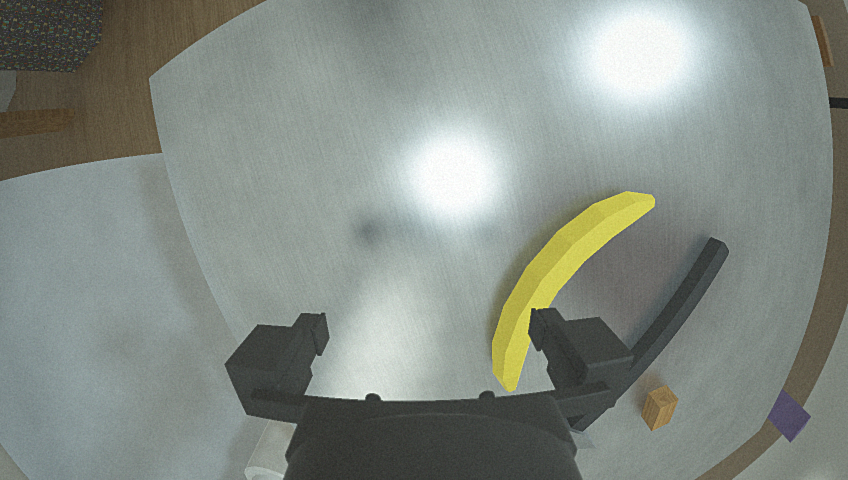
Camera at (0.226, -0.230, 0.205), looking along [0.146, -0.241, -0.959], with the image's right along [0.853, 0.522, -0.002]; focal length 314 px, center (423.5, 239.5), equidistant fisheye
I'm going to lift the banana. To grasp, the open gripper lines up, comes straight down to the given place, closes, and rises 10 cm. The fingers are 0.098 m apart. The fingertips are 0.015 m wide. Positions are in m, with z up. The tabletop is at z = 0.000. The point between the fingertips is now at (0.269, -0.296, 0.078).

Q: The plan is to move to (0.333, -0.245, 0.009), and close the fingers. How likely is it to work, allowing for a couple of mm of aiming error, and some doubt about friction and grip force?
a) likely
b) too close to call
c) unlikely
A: a

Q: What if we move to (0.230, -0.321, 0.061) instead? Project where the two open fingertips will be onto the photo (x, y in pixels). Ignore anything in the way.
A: (261, 305) and (434, 308)
